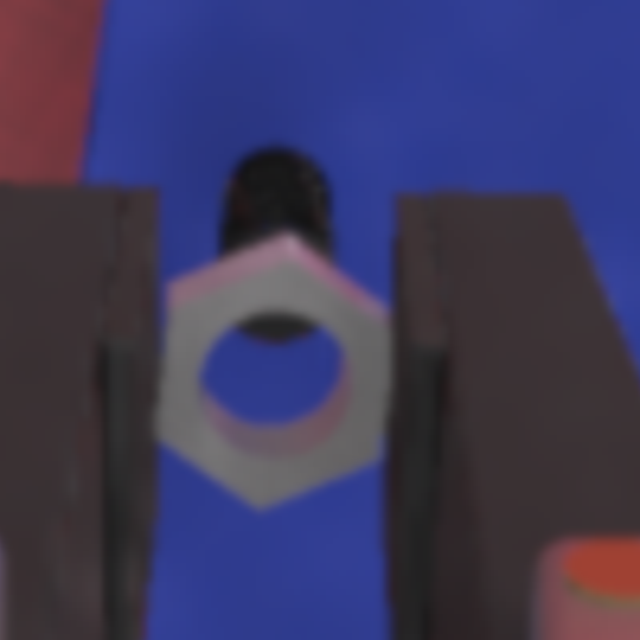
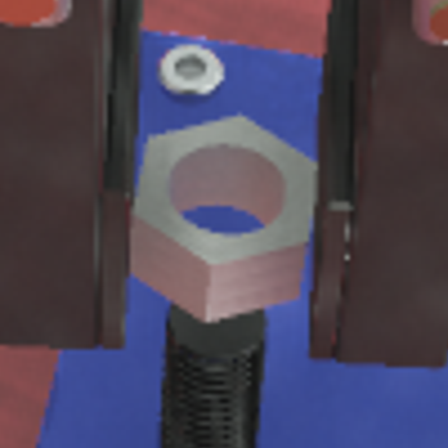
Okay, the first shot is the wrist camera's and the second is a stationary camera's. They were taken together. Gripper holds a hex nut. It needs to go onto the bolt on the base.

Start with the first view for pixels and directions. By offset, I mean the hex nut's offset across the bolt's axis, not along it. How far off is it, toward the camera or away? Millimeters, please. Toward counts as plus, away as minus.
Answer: -1.2 mm
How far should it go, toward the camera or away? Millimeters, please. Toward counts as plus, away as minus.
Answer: +1.2 mm
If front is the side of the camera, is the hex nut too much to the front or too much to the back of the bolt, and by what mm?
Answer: Too much to the back, 1.2 mm.
